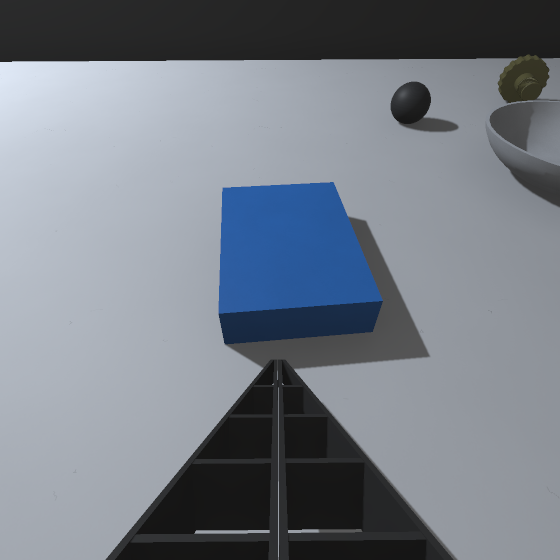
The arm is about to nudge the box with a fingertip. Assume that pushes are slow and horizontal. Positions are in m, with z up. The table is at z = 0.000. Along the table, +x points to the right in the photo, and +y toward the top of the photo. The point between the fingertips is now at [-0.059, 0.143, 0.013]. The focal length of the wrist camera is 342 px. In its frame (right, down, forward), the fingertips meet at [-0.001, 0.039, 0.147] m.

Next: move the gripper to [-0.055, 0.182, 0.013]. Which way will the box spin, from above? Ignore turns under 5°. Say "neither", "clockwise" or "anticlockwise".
neither
